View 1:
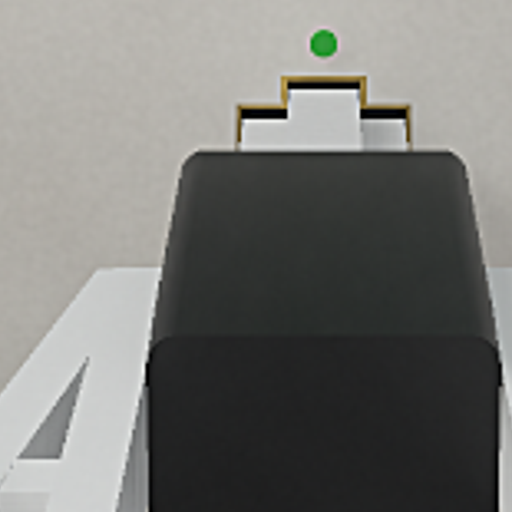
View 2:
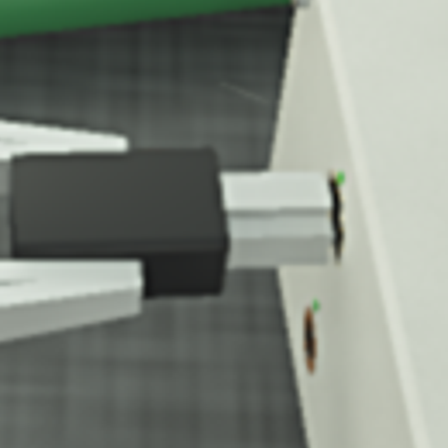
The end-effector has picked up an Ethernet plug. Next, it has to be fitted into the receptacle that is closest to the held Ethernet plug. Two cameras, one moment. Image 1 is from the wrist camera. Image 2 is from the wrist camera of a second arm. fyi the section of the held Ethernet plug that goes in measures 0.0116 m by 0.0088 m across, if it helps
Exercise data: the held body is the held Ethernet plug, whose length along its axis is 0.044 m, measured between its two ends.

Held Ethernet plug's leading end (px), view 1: (323, 160)
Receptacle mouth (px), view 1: (323, 154)
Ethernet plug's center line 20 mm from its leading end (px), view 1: (323, 267)
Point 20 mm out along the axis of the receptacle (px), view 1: (323, 258)
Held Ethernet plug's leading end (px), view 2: (324, 217)
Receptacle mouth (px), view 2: (334, 217)
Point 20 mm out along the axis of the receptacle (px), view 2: (194, 221)
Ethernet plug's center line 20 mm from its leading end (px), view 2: (184, 222)
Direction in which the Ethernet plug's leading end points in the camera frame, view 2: [0.99, -0.02, 0.15]
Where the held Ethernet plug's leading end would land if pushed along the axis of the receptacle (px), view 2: (334, 217)
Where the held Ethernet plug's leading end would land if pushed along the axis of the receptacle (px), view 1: (323, 154)
